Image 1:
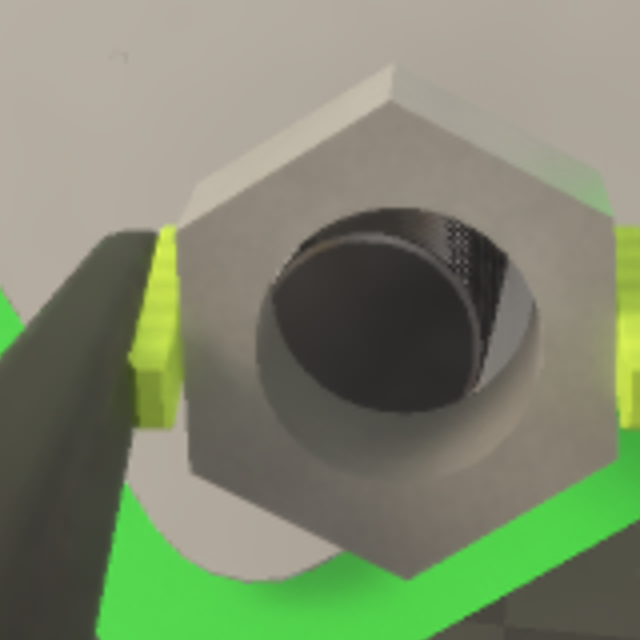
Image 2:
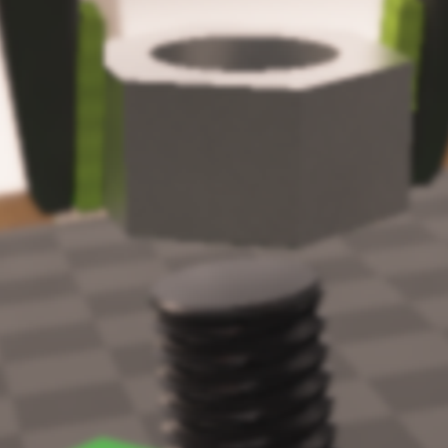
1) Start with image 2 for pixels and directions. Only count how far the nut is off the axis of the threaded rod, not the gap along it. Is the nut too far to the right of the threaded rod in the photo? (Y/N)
Y

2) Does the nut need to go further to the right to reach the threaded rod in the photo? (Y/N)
N

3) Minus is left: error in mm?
1.5 mm

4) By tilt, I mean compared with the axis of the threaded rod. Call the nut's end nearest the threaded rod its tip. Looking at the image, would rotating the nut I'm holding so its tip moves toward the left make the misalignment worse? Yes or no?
Yes

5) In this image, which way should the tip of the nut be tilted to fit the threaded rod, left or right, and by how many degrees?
Right, 5 degrees

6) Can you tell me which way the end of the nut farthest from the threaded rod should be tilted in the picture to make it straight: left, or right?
Left

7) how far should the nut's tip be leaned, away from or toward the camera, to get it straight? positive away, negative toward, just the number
-3°

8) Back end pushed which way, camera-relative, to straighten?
Away from the camera.

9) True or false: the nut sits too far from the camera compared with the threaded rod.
True

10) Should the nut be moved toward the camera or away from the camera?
toward the camera

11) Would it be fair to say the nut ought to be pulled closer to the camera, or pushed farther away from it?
pulled
